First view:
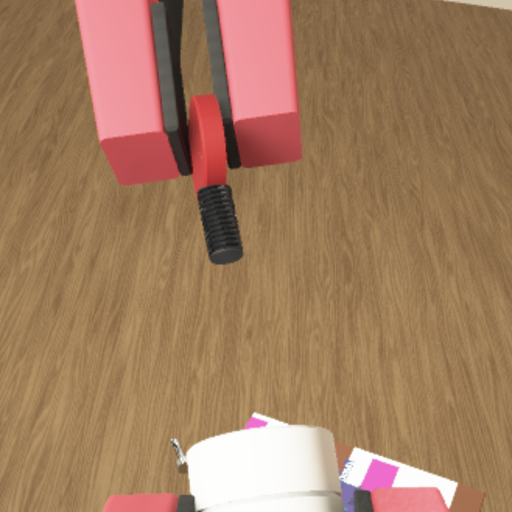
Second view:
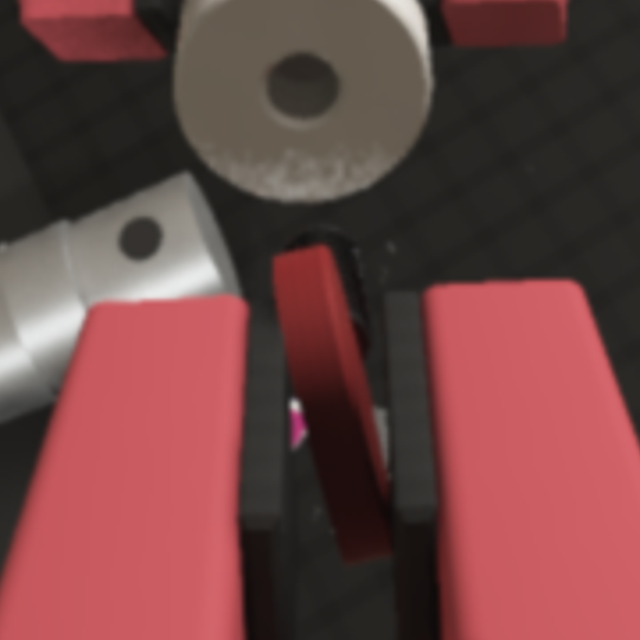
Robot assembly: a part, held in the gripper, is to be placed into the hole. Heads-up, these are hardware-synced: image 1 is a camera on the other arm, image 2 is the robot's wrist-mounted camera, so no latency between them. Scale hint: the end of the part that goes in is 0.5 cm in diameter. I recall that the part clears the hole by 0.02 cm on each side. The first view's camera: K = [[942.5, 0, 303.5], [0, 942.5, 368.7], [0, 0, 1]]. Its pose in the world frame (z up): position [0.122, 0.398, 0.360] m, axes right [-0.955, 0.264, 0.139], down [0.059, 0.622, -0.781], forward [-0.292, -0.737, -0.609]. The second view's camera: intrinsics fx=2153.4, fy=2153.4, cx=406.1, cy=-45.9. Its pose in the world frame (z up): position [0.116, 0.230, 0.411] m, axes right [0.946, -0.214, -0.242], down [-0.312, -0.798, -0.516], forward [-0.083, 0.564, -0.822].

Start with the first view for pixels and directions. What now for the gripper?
Swing the part's back end 3 degrees right, pivoting on its tip. Move the part 1.2 mm right and 0.6 mm away from the camera. Then guide it straight in.
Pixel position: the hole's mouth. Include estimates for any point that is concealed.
(259, 442)
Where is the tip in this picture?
(226, 257)
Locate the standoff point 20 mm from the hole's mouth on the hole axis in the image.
(241, 298)
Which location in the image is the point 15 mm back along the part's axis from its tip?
(208, 160)
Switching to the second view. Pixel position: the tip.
(319, 258)
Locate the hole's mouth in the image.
(302, 89)
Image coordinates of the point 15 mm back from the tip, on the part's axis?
(335, 391)
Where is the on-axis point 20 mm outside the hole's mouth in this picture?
(301, 221)
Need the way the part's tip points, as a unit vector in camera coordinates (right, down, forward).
[-0.10, -0.37, 0.92]
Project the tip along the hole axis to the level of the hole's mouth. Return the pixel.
(318, 81)
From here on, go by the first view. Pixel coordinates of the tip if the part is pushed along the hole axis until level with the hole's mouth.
(250, 443)
